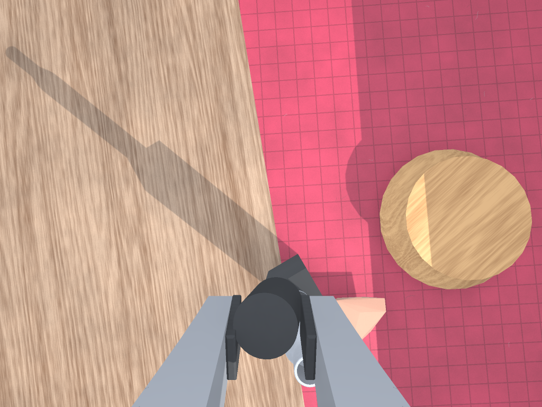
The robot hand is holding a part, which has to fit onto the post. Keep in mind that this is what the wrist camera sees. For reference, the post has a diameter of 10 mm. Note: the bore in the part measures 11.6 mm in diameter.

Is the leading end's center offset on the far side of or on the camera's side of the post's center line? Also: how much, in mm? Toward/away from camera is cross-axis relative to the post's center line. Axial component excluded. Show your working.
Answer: Leading end at [276, 303], post at [309, 371]
Gap along the axis ≈ 16.6 mm
Pushed straight on, it lands at [277, 292]
Its miss has a component of 81.5 px towards the camera
Scale that way ≈ 3.18 px/mm
Offset = 81.5 / 3.18 = 25.6 mm
=> camera's side, 25.6 mm

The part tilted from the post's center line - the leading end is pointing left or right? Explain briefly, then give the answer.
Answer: Leading end at [276, 303]
20 mm back along its center line: [266, 323]
If it were straight, that would be at [275, 321]
The difference has a component of 9.1 px left
At about 4.44 px/mm, that's 9.1 / 4.44 = 2.0 mm
Its tail end leans asin(2.0 / 20) = 6° that way, so its leading end points right
=> right

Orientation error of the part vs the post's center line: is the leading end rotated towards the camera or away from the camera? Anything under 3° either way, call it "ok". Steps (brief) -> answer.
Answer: Leading end at [276, 303]
20 mm back along its center line: [266, 323]
If it were straight, that would be at [275, 321]
The difference has a component of 1.4 px away from the camera
At about 4.54 px/mm, that's 1.4 / 4.54 = 0.3 mm
Its tail end leans asin(0.3 / 20) = 1° that way, so its leading end points towards the camera
=> ok
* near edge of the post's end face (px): [307, 355]
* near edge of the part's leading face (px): [273, 277]
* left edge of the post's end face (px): [294, 372]
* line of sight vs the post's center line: 21°
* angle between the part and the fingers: 20°
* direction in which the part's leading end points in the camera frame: [0.13, 0.04, 0.99]
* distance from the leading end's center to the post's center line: 26.7 mm
